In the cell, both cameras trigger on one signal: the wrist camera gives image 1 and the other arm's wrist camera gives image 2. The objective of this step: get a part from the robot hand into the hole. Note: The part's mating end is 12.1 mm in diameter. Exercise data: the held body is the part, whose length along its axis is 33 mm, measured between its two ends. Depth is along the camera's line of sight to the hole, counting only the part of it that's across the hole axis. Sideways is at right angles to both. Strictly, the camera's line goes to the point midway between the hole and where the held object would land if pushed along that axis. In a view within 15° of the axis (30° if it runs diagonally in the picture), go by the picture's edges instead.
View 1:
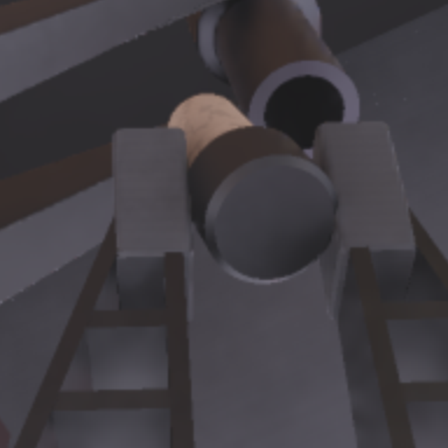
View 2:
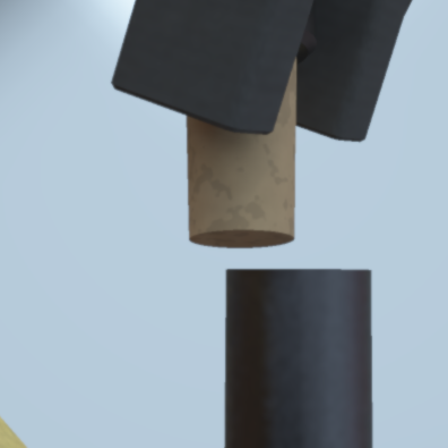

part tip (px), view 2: [241, 239]
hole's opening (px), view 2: [298, 269]
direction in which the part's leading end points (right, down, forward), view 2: [0.01, 0.96, -0.27]

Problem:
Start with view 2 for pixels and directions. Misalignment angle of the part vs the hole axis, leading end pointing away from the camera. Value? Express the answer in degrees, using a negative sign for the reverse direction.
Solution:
-7.9

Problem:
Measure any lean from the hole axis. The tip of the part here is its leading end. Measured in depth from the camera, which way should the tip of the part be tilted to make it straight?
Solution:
Away from the camera
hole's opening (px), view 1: [304, 113]
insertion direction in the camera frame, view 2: [0.00, 0.99, -0.14]
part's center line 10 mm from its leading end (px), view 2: [241, 147]
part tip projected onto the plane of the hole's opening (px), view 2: [241, 267]
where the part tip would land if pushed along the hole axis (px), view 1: [201, 121]
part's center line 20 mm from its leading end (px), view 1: [243, 182]
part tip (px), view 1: [204, 130]
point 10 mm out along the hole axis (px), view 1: [320, 141]

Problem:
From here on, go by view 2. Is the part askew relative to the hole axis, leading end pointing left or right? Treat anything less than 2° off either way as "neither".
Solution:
neither
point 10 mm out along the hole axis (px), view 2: [298, 184]

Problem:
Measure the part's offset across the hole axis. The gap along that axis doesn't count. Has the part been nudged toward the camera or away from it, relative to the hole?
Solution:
Toward it

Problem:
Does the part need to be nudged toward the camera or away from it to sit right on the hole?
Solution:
Away from it
